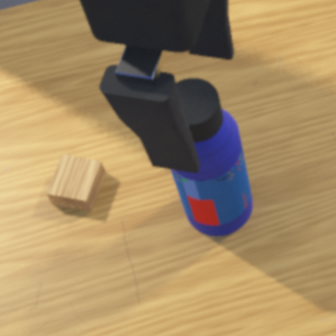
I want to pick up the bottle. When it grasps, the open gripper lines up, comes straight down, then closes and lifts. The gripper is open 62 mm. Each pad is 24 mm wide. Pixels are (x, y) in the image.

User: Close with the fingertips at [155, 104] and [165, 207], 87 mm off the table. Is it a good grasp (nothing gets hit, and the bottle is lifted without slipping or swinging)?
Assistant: No
